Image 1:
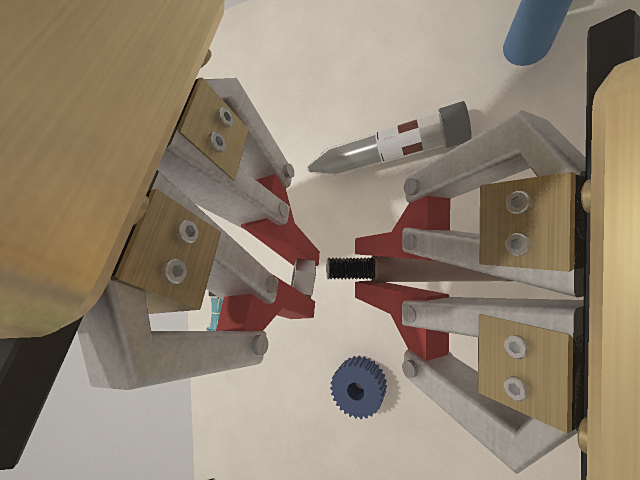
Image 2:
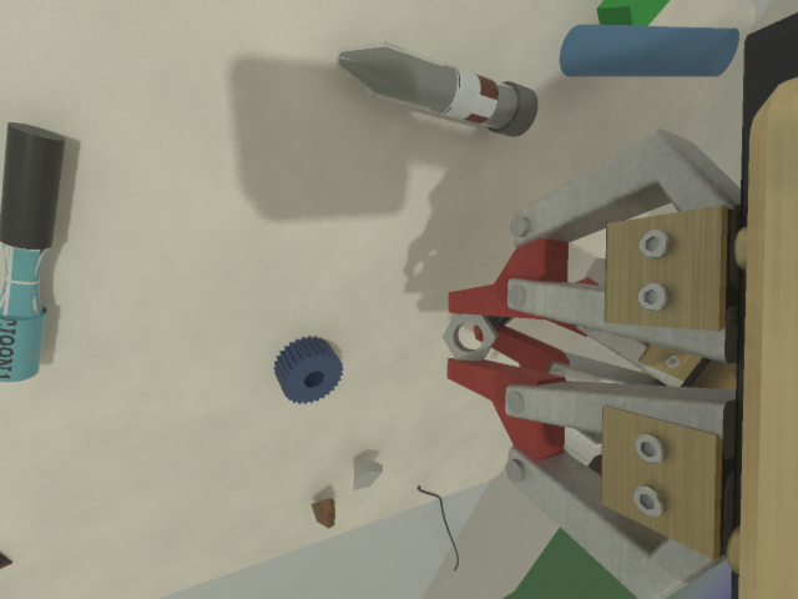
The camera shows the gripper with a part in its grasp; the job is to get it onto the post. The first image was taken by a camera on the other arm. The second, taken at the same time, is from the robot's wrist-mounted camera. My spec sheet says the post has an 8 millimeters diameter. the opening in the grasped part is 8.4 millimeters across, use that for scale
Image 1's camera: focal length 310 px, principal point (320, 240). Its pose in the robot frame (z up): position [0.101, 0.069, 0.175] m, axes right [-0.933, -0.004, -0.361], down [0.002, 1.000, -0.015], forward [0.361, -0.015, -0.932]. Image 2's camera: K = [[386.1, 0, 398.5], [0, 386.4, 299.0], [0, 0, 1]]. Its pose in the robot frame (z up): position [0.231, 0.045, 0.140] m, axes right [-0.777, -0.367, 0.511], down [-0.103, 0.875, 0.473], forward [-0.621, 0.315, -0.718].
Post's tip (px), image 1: (327, 268)
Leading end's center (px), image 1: (312, 281)
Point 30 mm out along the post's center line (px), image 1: (239, 268)
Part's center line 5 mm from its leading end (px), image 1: (298, 279)
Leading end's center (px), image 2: (472, 335)
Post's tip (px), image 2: (486, 319)
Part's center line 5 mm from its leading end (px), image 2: (469, 336)
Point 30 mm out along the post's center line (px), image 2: (453, 341)
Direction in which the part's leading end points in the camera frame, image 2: [0.36, 0.00, 0.93]
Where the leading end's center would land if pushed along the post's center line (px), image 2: (477, 331)
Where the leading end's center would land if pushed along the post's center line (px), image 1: (327, 281)

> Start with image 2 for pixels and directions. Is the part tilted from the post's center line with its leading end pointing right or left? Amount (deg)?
Left, 6°

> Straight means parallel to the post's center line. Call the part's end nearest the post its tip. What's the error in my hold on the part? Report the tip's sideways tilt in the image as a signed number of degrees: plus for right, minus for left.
-6°

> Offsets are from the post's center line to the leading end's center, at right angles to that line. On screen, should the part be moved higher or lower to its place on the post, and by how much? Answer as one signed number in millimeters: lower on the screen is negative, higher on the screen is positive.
+3.9 mm

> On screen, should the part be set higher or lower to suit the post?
higher

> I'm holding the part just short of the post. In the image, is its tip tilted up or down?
Down

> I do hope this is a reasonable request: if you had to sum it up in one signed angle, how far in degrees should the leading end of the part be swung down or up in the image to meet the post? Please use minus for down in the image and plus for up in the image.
+7°
